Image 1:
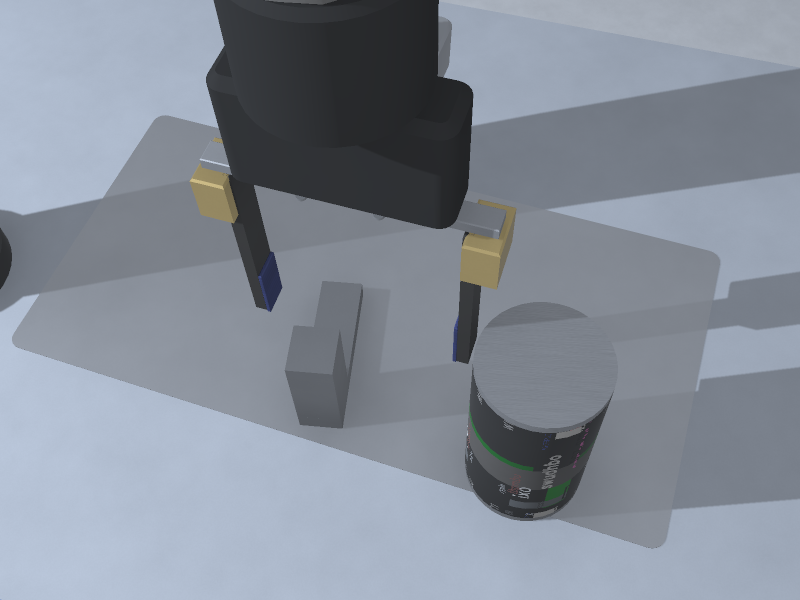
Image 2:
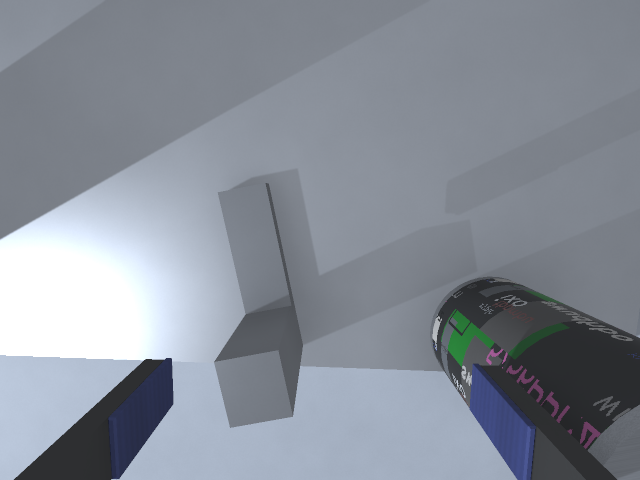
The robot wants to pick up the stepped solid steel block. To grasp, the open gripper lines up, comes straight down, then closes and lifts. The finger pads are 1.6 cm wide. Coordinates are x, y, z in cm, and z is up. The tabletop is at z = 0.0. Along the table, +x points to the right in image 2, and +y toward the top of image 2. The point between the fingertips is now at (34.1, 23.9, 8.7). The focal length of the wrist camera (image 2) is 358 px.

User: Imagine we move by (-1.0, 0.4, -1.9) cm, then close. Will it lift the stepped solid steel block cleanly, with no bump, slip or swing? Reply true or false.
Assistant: false

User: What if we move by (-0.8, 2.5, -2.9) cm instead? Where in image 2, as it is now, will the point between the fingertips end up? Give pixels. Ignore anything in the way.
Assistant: (303, 287)

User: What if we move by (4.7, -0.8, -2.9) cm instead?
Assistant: (435, 367)

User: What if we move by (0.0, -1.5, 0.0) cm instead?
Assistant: (322, 426)

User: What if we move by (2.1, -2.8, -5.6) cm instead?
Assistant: (363, 377)

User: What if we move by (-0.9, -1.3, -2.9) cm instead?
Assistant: (300, 377)

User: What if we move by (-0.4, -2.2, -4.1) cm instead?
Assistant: (314, 382)

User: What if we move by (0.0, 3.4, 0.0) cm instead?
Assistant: (321, 283)
